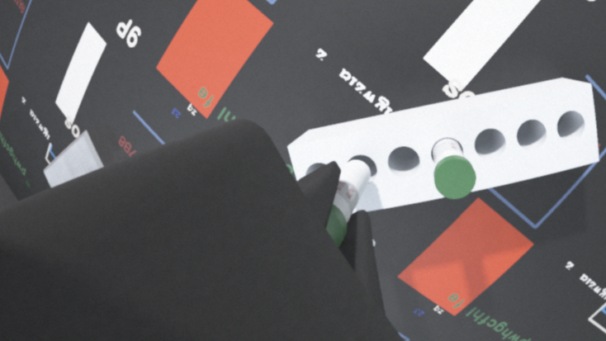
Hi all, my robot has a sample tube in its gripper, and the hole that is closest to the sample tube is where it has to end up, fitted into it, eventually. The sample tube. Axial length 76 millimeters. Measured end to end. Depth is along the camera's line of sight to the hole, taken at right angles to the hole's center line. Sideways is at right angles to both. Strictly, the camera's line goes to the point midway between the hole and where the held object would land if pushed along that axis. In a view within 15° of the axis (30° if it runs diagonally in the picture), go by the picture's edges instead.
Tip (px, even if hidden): [356, 173]

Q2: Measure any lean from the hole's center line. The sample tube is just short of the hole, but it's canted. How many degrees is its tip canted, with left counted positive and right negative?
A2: -3°

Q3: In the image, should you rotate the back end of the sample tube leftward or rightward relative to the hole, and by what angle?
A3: Rightward, 3°

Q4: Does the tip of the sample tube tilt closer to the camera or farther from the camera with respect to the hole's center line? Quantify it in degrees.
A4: Farther, 2°

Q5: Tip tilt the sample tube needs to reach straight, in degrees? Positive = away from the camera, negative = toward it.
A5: -2°
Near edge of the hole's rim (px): [367, 156]
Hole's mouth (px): [361, 170]
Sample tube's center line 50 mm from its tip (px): [334, 205]
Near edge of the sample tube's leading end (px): [362, 162]
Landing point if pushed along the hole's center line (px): [358, 169]

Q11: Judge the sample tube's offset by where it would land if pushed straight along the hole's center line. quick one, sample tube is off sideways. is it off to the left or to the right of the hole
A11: to the left

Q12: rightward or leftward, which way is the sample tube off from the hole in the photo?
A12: leftward
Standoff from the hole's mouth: 7.4 mm
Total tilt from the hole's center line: 4°
